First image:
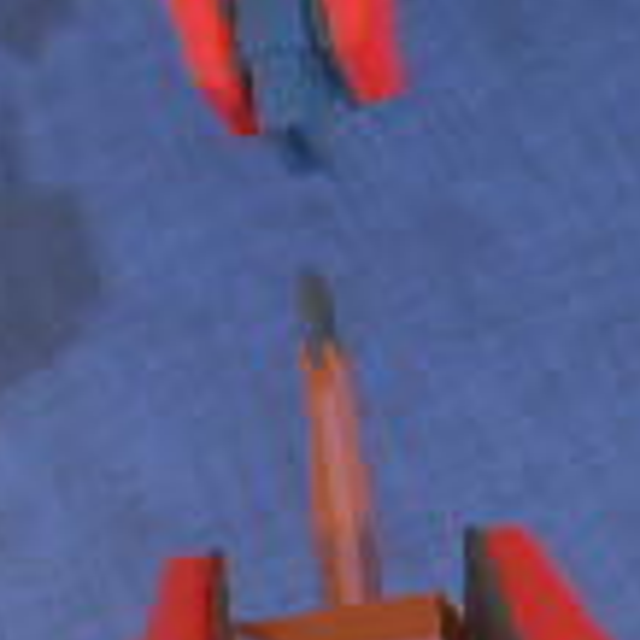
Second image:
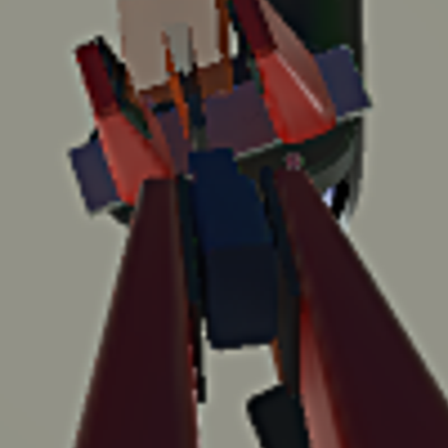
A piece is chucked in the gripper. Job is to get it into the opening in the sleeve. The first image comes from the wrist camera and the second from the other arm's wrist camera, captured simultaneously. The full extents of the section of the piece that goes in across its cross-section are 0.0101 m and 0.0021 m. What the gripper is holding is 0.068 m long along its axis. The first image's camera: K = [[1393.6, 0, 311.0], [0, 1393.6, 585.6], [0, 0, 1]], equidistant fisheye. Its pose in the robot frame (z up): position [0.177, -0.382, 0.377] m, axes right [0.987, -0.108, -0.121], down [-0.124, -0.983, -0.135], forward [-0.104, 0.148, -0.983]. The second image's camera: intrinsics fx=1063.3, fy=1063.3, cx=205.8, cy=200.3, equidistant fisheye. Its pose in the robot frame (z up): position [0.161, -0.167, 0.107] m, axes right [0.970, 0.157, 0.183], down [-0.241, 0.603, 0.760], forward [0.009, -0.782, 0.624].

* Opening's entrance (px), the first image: x=298, y=149
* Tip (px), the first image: x=312, y=281
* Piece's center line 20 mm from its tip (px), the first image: x=331, y=434
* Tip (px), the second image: x=202, y=149
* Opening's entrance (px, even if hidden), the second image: x=211, y=189
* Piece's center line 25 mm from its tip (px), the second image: x=186, y=86
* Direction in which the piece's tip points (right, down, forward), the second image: [0.13, 0.54, -0.83]
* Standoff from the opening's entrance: 23 mm
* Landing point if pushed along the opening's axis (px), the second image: x=221, y=217
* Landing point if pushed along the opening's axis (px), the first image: x=295, y=126
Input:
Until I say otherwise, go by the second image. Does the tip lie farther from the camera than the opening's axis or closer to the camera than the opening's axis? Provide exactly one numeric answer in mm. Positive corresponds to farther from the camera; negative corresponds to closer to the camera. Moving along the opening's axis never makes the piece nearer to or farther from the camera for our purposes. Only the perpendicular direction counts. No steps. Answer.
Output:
6
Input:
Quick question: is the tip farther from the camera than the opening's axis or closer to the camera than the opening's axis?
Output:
Farther
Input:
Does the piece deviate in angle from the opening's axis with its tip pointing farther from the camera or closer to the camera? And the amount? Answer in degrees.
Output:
0.3° farther
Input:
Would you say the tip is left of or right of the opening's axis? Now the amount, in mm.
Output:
0 mm
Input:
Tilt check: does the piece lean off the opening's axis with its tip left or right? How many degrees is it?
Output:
0.9° left
